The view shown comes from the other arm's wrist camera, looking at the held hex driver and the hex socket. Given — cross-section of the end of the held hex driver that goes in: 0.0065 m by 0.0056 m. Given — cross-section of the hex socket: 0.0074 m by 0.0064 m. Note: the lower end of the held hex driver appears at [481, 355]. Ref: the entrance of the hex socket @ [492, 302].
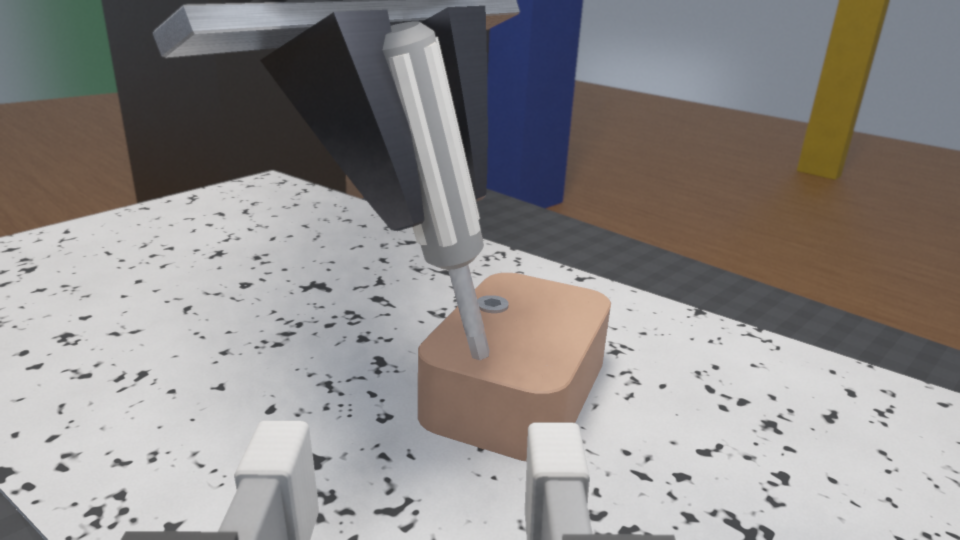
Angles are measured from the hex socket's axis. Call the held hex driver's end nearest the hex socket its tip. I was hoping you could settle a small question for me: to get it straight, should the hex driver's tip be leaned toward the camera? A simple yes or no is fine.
Yes
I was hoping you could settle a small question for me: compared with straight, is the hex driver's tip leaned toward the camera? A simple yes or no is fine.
No
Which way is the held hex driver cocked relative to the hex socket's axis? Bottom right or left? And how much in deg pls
Right, 14°
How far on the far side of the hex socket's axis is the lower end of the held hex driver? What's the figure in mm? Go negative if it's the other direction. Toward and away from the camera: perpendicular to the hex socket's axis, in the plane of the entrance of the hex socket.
-42.6
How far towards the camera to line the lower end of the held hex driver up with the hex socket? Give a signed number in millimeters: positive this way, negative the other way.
-42.6
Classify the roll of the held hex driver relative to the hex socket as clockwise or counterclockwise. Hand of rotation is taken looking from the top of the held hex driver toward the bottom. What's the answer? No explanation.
Clockwise
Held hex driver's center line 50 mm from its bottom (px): [446, 221]
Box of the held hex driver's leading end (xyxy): [472, 349, 489, 361]
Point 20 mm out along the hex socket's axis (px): [495, 255]
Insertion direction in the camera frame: [-0.04, 0.91, 0.42]
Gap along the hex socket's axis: 2.3 mm
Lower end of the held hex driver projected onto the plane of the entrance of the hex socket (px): [480, 361]
